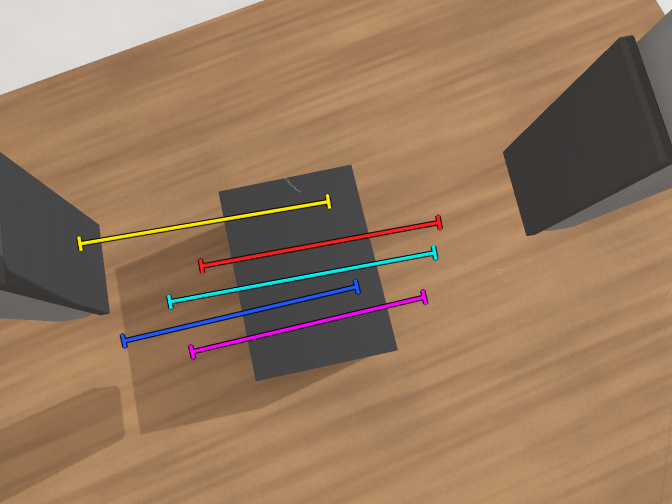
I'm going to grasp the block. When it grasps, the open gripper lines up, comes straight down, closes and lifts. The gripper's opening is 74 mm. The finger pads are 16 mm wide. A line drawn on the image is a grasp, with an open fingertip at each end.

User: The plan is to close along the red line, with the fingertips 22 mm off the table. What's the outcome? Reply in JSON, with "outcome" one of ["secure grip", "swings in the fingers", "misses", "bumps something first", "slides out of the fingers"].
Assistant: {"outcome": "secure grip"}
